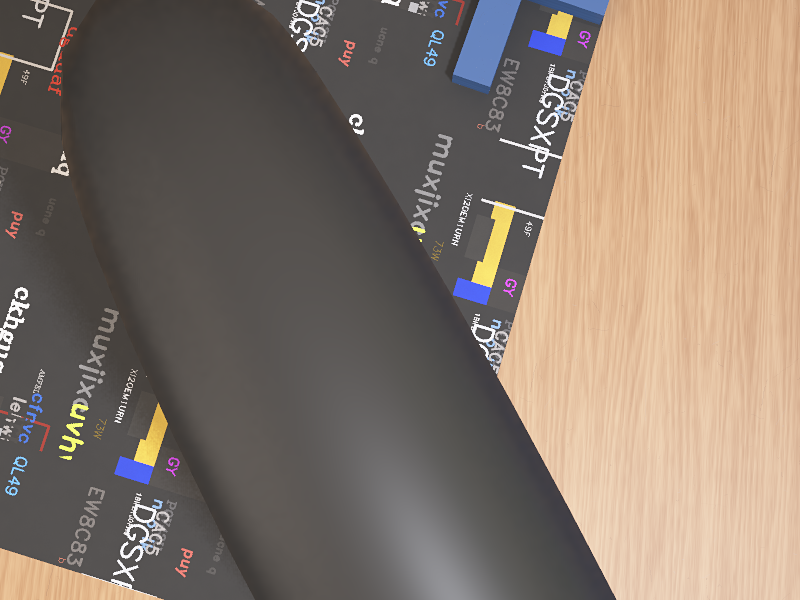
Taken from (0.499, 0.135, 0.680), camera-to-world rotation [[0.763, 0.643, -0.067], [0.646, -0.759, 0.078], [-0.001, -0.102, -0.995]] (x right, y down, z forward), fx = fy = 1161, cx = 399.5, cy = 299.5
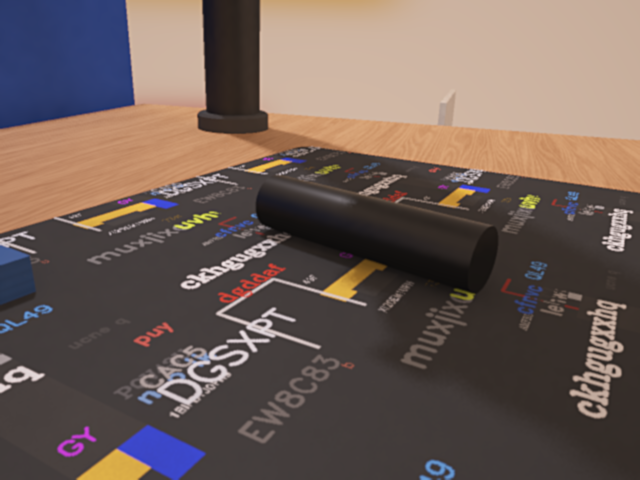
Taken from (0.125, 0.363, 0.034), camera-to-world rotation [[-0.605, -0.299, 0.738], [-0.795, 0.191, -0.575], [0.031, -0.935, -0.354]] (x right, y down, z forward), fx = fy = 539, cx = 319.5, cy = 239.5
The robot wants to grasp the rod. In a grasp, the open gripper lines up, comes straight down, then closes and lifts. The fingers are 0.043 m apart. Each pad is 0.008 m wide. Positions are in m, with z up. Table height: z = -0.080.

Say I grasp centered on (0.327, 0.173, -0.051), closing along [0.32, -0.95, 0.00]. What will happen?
It slips out of the fingers as they lift.

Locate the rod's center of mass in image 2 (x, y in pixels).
(365, 226)
